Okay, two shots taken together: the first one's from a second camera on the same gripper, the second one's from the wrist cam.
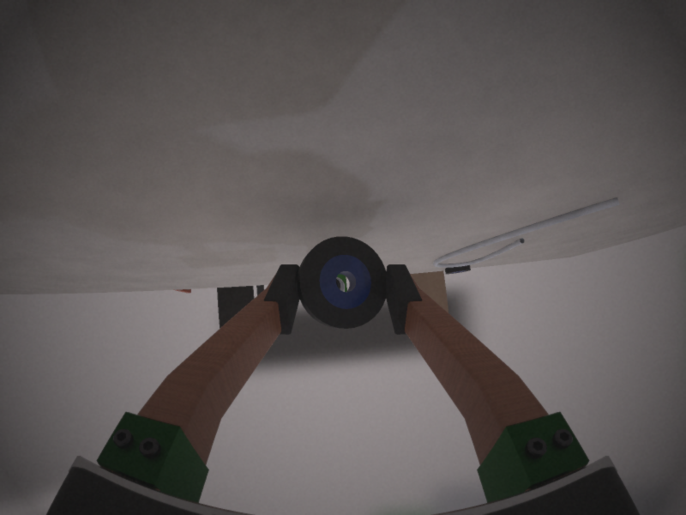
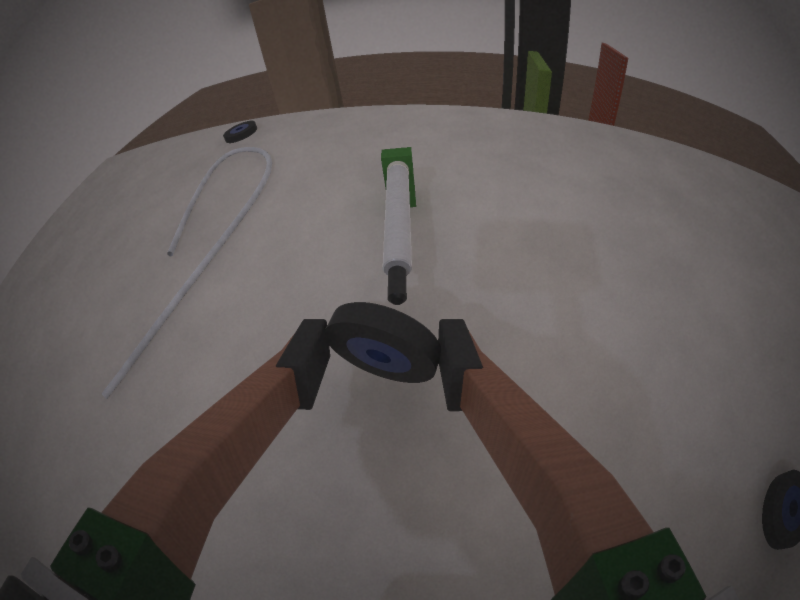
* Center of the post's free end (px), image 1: (333, 285)
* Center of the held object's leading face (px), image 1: (340, 283)
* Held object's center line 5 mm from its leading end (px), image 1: (343, 282)
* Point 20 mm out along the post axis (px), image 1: (331, 282)
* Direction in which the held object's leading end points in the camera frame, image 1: [-0.32, 0.21, 0.92]
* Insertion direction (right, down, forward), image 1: [0.00, 0.17, 0.99]
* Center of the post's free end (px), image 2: (397, 301)
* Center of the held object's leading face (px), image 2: (386, 335)
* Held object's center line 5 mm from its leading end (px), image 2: (382, 346)
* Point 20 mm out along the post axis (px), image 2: (396, 344)
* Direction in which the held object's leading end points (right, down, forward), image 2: [0.32, -0.79, 0.53]
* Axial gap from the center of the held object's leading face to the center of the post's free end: 16.7 mm
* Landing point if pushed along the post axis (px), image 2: (387, 300)
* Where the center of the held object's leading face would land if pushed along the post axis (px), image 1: (340, 286)
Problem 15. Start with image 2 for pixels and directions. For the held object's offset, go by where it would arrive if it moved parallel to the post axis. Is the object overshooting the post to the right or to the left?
left
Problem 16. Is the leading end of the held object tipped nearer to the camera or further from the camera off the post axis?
Nearer
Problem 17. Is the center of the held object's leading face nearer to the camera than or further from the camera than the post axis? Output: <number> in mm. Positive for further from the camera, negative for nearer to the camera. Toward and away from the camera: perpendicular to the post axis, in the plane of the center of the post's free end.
-0.5
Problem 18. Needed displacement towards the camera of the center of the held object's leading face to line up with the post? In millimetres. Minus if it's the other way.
-0.5
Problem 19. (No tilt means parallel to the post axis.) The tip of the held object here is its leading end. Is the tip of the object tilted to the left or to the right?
The tip is tilted to the right.
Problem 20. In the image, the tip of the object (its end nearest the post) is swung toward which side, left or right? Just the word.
right
